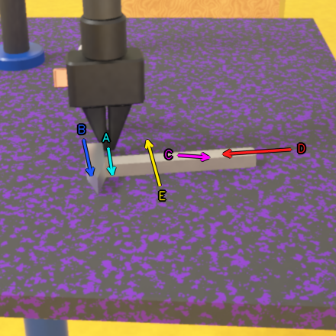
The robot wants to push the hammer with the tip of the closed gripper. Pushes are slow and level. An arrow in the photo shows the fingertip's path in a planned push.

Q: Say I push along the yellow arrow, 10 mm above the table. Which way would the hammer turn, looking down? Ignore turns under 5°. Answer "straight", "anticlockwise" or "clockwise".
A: anticlockwise
